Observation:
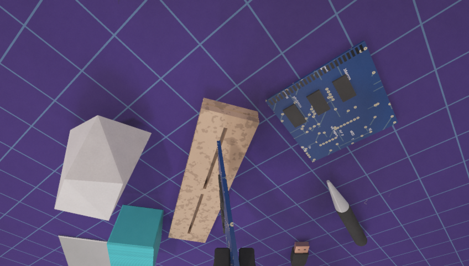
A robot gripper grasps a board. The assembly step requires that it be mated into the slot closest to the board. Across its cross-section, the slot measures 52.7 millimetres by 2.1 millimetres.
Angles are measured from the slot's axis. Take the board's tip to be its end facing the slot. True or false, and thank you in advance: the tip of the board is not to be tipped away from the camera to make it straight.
False

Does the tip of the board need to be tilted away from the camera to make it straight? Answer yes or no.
yes

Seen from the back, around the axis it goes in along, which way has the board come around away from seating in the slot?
Counterclockwise

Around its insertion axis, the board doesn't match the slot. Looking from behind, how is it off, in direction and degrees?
Counter-clockwise by 17°

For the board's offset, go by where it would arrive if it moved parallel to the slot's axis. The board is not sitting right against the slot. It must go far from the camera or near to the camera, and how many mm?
Far from the camera, by 6.3 mm.

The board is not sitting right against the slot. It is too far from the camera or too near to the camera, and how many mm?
Too near to the camera, by 6.3 mm.

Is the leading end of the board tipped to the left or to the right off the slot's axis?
left

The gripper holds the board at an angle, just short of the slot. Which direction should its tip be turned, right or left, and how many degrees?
Right, 10 degrees
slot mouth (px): (213, 161)
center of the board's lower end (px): (220, 172)
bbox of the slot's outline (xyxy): [202, 127, 227, 188]
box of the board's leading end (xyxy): [216, 141, 222, 196]
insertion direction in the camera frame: [0.00, -0.63, 0.78]
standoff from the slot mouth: 13.9 mm
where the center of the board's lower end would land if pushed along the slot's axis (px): (221, 154)
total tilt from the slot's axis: 12 degrees
